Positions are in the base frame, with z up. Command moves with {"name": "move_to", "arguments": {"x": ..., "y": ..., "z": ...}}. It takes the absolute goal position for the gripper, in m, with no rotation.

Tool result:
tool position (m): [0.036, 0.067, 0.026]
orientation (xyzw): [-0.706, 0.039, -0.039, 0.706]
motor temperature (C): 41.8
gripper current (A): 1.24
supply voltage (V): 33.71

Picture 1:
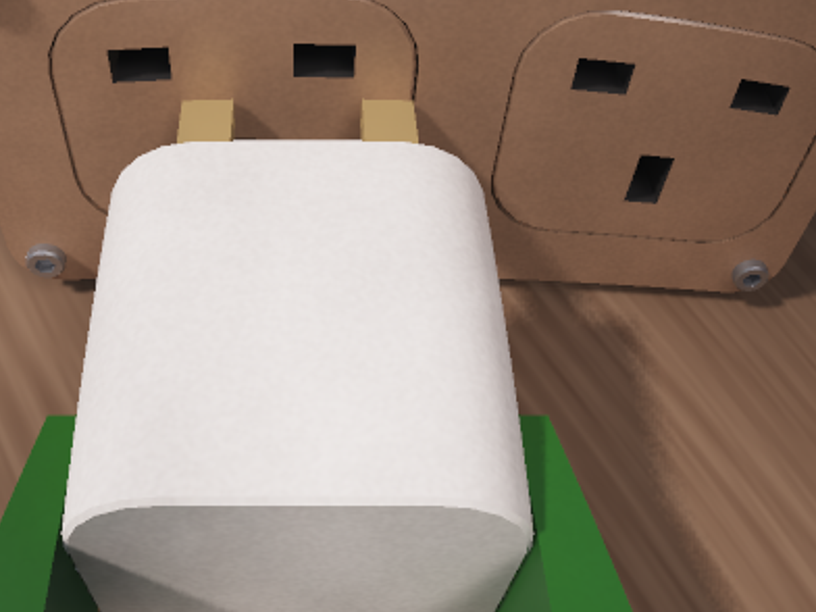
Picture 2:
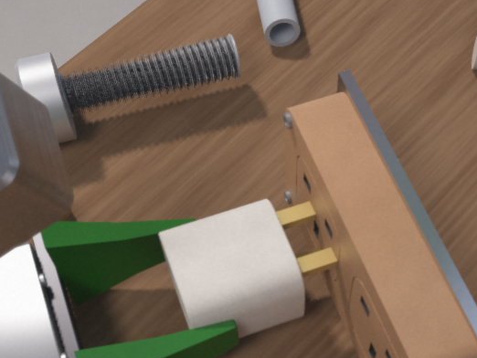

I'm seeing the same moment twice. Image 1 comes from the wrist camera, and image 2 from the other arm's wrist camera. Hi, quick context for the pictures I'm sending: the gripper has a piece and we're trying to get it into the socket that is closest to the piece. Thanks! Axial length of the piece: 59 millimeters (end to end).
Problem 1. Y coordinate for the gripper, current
0.067 m
